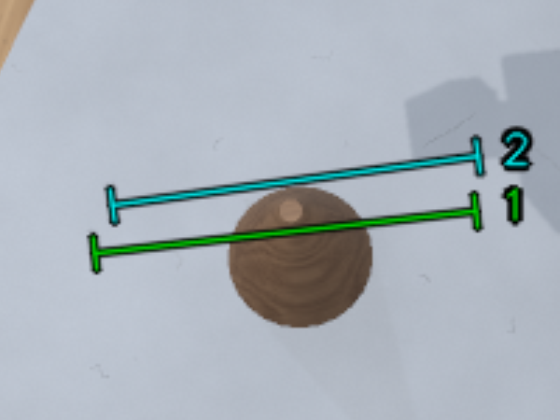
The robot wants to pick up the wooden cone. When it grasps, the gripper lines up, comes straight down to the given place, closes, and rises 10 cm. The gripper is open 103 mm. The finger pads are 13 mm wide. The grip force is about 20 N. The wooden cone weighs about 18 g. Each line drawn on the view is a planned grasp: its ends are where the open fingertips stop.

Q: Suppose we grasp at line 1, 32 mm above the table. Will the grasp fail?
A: No.
